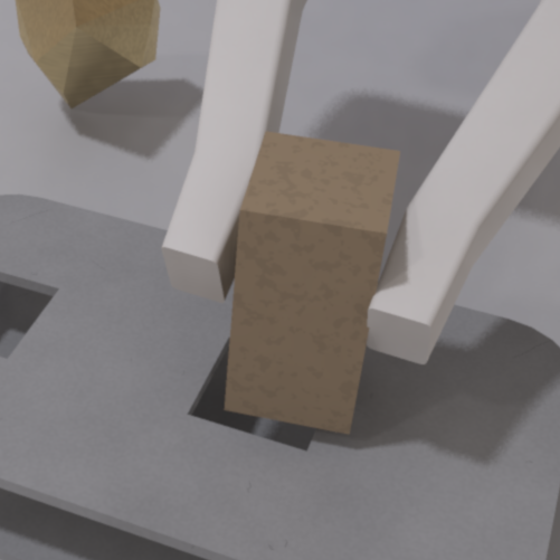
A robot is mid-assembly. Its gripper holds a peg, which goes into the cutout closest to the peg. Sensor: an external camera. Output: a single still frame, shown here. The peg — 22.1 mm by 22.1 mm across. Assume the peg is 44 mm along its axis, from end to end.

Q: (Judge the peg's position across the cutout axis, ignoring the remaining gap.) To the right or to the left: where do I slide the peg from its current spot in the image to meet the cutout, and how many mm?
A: To the left, 5.2 mm

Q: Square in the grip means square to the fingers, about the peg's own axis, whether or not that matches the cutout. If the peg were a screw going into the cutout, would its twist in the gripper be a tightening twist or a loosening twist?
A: It would be a loosening twist of 10 degrees.

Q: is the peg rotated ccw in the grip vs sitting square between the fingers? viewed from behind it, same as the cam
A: yes

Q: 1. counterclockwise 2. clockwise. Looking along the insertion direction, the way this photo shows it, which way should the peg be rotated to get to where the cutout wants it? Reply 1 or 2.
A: 2
